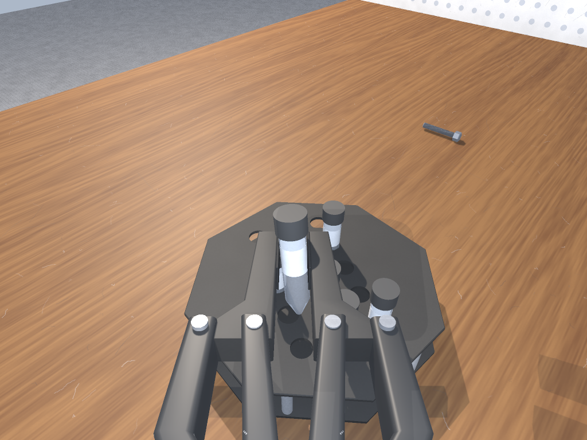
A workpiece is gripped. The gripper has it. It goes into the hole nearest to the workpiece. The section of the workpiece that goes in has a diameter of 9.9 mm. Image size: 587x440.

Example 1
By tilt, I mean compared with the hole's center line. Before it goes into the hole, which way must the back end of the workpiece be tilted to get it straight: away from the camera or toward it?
The back end must be tilted 8° toward the camera.

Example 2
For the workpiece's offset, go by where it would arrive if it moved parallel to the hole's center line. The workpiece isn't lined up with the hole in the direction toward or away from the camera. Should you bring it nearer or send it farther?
Nearer

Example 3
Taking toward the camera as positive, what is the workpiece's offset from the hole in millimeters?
-0.8 mm

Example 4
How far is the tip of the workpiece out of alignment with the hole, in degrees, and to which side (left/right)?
4 degrees, right

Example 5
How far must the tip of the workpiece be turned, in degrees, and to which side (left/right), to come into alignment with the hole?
4 degrees, left
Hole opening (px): (301, 348)
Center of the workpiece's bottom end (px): (299, 312)
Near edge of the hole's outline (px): (301, 358)
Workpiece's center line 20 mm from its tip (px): (295, 275)
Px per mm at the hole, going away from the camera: 2.0

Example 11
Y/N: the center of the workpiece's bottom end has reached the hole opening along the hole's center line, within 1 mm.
No
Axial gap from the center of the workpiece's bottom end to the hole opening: 26.2 mm
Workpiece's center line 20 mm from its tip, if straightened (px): (299, 281)
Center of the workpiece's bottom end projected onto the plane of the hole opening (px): (298, 346)
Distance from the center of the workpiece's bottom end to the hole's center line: 1.6 mm
